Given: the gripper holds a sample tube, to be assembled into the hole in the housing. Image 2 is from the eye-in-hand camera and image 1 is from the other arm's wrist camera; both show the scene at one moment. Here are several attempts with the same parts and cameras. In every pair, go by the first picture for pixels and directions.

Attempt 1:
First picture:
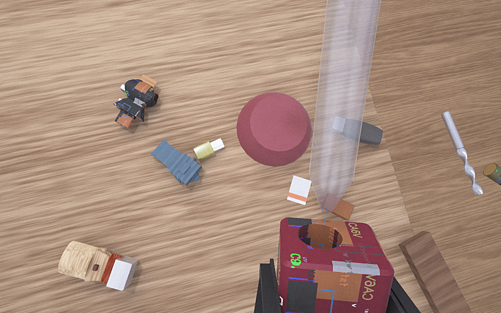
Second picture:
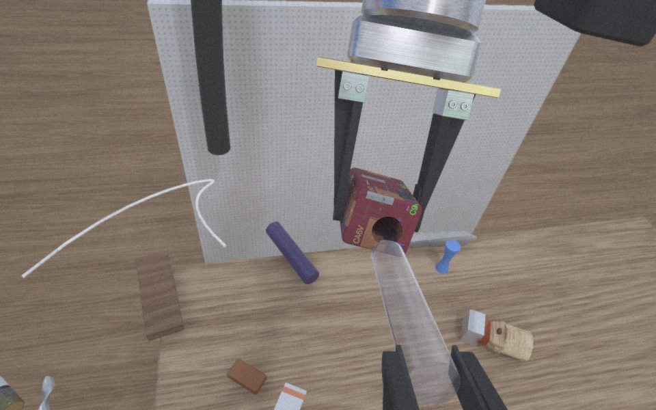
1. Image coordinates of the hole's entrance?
[319, 235]

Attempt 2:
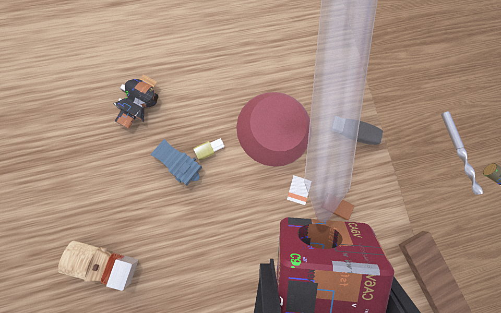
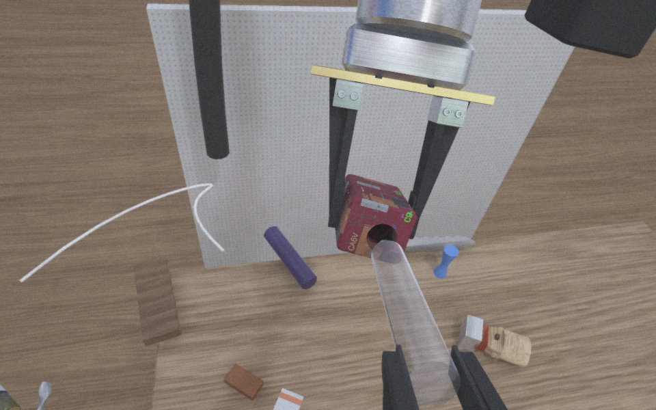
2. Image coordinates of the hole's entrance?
[319, 235]

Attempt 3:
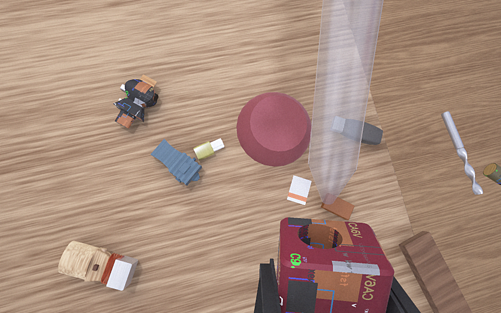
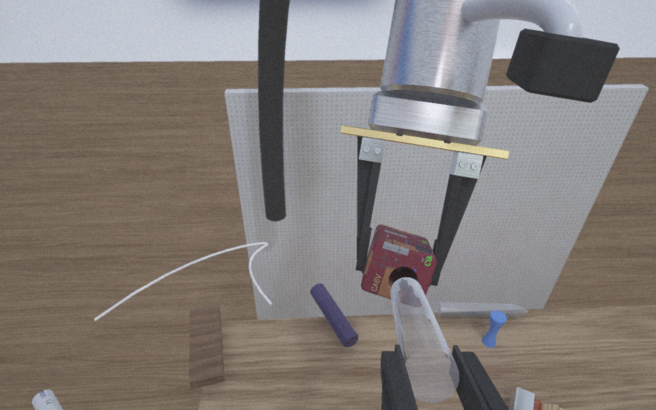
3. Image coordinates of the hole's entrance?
[319, 235]

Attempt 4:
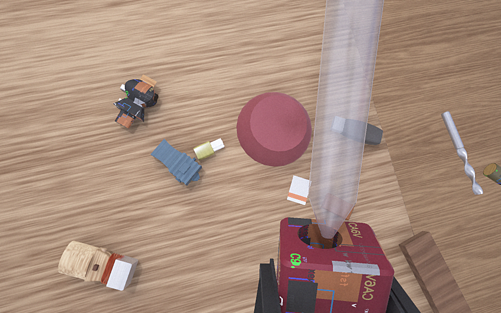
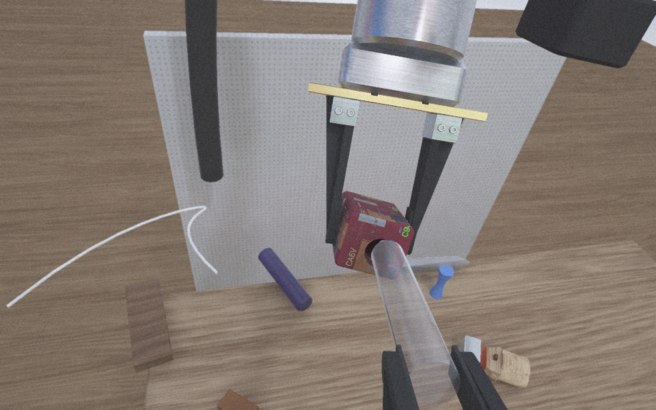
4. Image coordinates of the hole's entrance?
[319, 235]
